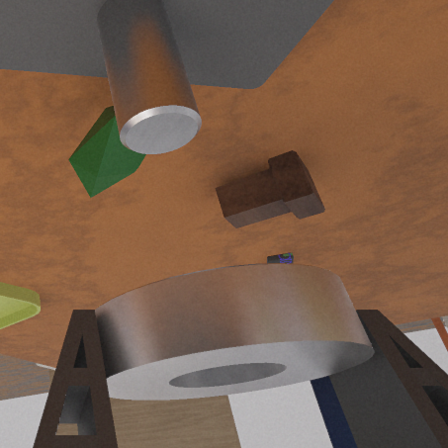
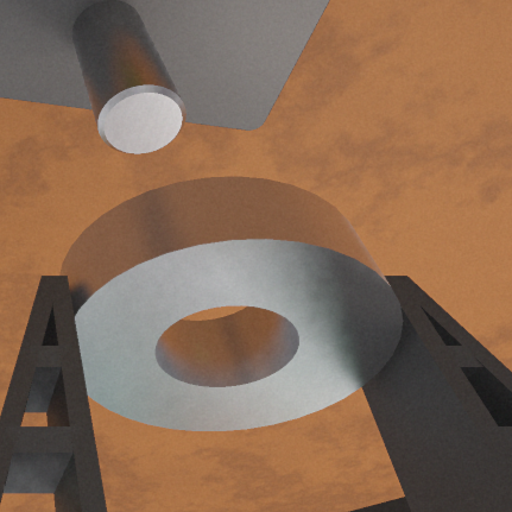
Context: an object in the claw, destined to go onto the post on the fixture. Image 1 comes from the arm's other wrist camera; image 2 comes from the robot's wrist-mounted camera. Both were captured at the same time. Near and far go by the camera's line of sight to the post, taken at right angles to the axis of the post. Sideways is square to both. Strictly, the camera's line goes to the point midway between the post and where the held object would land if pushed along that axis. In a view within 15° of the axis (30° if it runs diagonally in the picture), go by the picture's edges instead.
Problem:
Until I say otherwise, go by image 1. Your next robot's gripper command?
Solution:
Tilt the object's tail end 2° left, pivoting on its leading end. Then slide it straight on.
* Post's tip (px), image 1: (161, 134)
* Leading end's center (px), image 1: (206, 310)
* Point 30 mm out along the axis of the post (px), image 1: (186, 235)
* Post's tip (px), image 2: (142, 124)
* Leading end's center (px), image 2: (203, 282)
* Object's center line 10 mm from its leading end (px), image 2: (219, 330)
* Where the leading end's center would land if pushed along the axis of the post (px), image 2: (142, 124)
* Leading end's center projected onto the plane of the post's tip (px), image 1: (161, 134)
